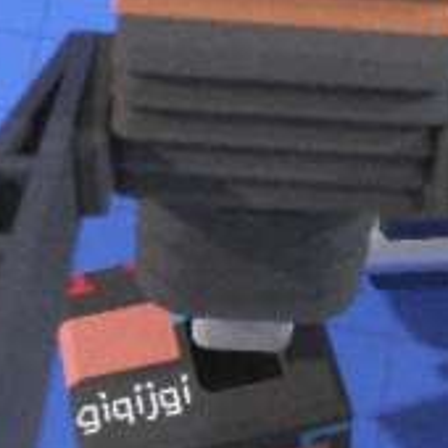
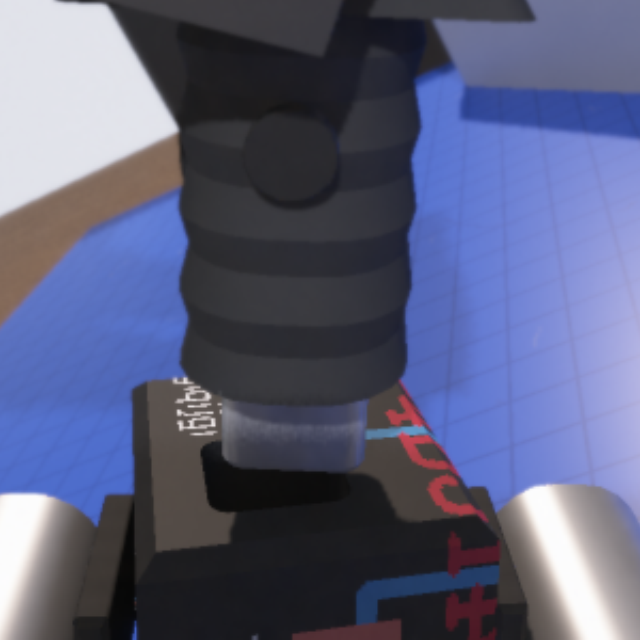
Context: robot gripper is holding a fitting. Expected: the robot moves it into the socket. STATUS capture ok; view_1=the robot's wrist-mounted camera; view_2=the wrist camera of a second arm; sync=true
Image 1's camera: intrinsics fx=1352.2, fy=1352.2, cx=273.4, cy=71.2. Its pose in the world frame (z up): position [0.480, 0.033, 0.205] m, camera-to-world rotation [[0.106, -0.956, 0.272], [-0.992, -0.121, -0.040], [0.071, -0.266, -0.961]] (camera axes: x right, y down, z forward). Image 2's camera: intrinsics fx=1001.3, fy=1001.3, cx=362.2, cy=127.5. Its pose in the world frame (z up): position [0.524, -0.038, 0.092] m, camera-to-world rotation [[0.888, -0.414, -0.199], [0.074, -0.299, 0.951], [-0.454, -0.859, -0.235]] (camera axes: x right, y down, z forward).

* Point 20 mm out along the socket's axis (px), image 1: (232, 232)
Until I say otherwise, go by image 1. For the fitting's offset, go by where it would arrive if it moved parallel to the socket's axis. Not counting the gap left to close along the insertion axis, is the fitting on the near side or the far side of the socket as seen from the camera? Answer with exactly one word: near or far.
far
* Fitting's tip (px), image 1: (242, 311)
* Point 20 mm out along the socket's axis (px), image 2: (275, 217)
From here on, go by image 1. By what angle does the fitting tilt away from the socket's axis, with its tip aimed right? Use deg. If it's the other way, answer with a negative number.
-5.6
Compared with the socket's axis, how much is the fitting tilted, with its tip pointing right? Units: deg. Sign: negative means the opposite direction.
-5.6
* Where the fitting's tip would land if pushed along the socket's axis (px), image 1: (242, 329)
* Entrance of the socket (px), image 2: (273, 469)
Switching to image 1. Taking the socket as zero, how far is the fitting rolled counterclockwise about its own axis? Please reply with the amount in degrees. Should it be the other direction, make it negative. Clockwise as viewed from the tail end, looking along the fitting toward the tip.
-14.0
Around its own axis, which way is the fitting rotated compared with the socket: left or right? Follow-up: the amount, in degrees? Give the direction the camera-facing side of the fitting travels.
Left, 14.0°
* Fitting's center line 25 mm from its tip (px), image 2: (305, 111)
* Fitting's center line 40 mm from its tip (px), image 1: (275, 47)
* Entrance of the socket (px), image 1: (237, 343)
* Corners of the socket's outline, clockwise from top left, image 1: (181, 314), (272, 294), (296, 374), (200, 395)
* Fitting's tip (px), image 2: (297, 431)
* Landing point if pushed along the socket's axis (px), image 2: (296, 473)
